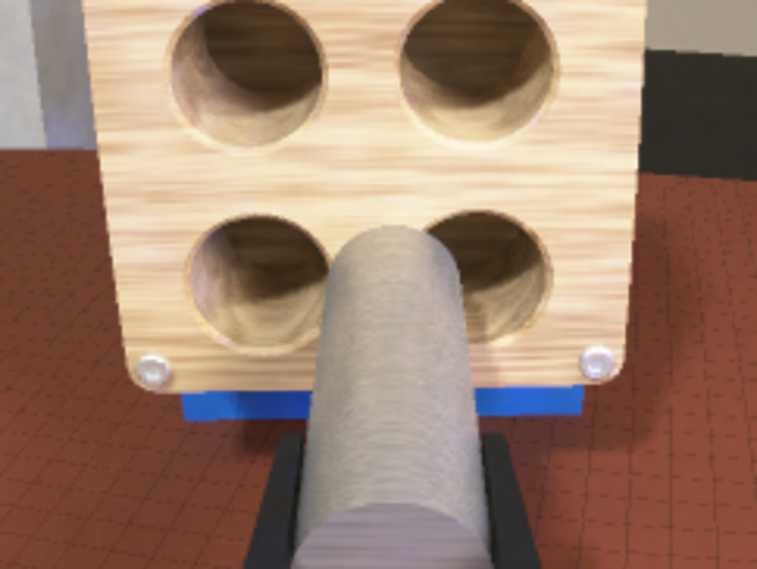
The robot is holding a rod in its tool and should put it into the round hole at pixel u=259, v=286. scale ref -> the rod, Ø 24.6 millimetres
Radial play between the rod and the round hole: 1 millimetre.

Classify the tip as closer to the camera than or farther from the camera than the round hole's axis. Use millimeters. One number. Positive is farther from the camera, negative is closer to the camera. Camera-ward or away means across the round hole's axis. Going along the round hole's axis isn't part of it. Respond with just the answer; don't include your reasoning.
-3.6

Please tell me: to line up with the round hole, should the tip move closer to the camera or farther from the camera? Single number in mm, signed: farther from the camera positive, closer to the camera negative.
3.6

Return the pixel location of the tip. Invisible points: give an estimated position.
[393, 286]

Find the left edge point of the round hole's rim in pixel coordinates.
[188, 277]

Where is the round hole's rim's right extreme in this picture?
[330, 296]

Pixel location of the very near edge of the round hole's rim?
[266, 220]

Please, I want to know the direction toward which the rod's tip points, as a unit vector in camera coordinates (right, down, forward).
[0.00, -0.45, 0.90]

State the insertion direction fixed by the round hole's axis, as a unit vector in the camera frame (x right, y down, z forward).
[0.00, -0.45, 0.90]

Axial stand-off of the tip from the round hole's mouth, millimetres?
0.2 mm

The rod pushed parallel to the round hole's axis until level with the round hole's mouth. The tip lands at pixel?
[393, 286]
